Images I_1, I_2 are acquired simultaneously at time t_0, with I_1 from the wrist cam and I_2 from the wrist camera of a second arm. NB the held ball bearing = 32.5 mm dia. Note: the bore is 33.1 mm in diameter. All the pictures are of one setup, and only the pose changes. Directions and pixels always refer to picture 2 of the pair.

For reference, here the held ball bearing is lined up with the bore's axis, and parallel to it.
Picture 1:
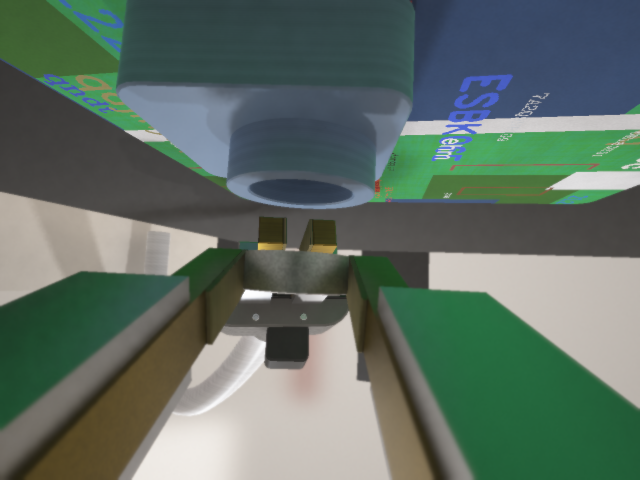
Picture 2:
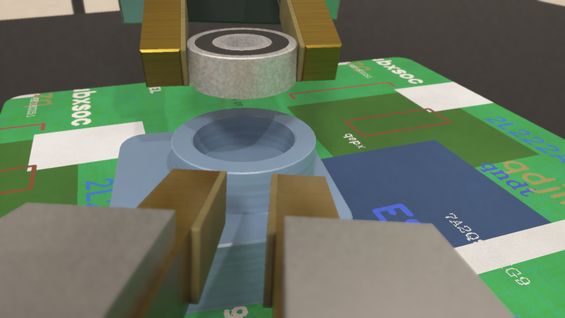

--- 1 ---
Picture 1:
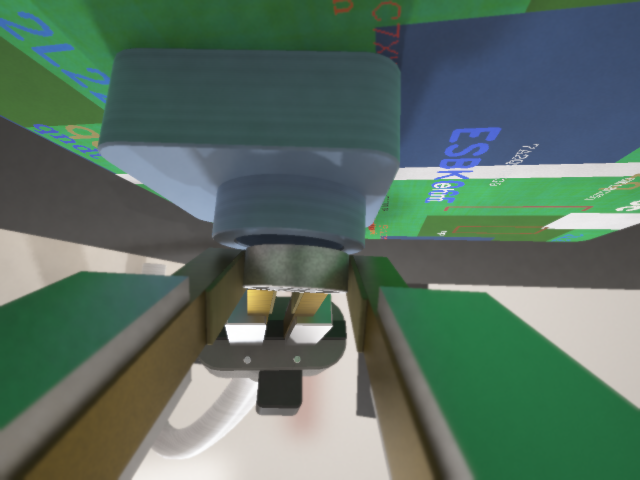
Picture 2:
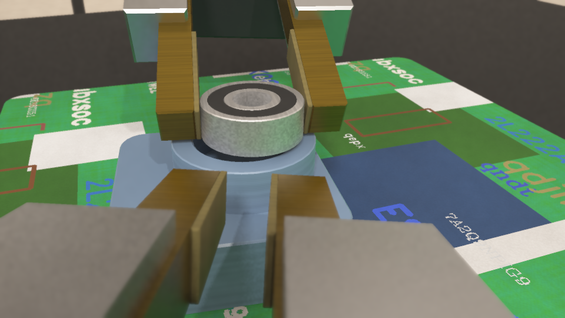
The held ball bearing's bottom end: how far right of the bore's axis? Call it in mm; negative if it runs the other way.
+2.8
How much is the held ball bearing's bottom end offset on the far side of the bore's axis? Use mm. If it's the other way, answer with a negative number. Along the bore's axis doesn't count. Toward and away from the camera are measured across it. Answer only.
-1.7
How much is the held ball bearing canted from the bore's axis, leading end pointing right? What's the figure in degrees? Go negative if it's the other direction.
0
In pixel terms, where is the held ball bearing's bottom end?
(252,132)
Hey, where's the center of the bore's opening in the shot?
(244,135)
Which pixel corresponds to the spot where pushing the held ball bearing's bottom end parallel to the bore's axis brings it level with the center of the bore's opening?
(252,138)

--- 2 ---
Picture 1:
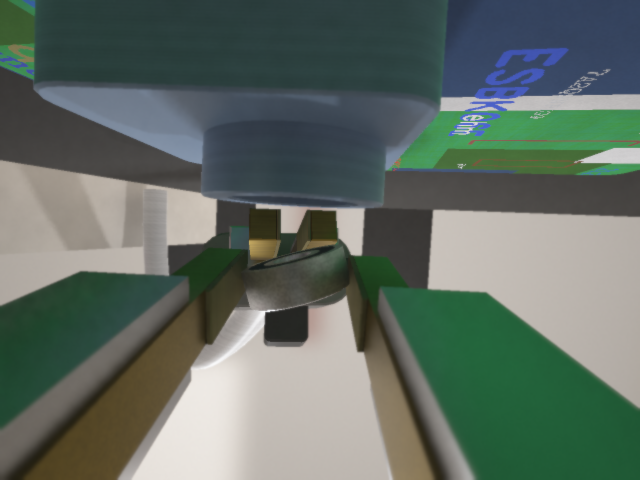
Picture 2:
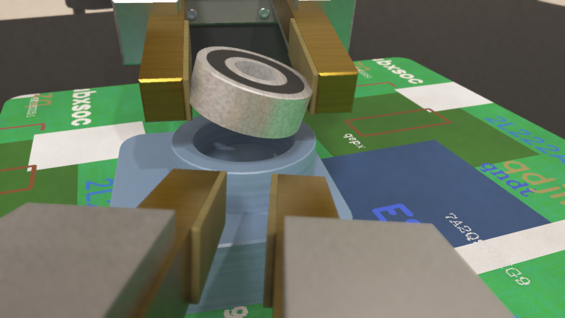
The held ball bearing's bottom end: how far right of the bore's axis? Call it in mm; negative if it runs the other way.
+0.3
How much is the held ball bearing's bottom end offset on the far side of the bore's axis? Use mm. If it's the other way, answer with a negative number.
-15.4
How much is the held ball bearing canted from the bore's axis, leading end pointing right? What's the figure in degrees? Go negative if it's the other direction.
-17
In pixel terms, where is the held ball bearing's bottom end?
(244,108)
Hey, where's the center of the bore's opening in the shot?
(244,135)
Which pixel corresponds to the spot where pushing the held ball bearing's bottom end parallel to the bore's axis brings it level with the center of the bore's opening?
(245,159)

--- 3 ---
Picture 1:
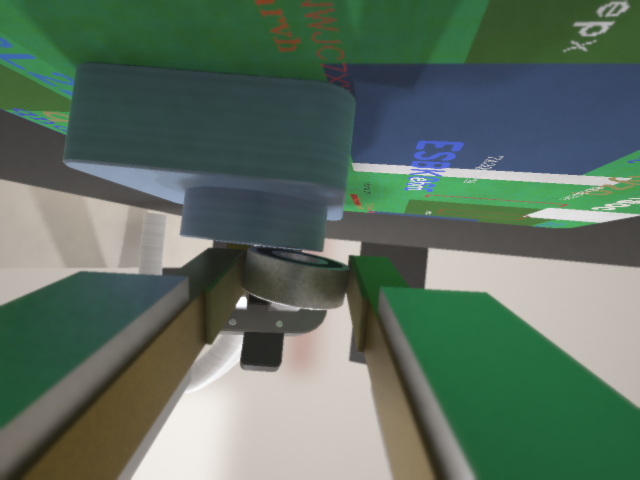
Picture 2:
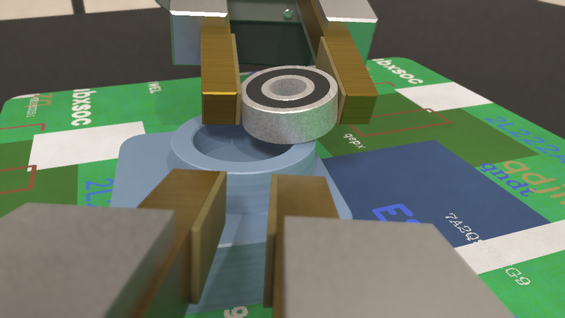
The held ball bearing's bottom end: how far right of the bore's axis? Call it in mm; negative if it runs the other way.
+15.1
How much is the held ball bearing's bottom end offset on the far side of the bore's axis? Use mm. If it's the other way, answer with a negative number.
+9.6
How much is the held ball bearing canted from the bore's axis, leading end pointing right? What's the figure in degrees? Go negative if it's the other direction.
+4
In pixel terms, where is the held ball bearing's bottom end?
(289,117)
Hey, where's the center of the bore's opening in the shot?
(244,135)
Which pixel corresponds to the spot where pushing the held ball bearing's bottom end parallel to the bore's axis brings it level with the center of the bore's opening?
(289,123)

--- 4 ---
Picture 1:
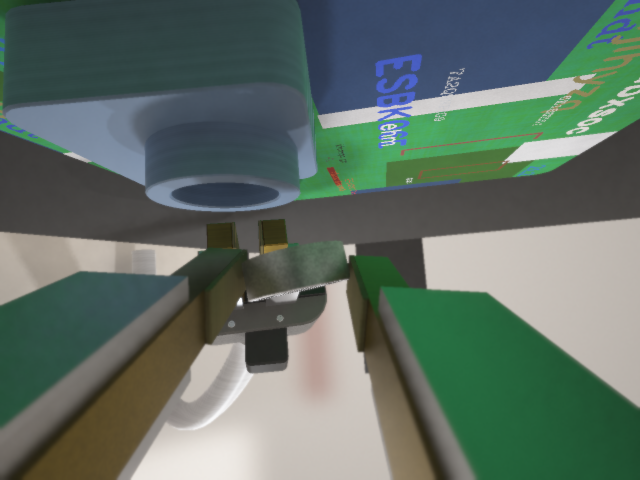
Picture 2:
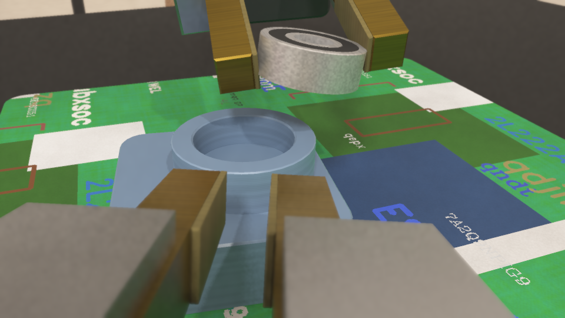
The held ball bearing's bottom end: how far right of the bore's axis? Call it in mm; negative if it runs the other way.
+19.7
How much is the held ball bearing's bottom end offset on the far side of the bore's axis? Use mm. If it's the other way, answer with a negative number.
+2.5
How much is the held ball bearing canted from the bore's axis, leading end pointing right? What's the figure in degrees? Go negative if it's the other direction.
-8
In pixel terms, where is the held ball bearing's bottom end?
(306,76)
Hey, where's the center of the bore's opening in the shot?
(244,135)
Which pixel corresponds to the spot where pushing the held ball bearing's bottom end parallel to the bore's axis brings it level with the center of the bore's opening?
(304,133)
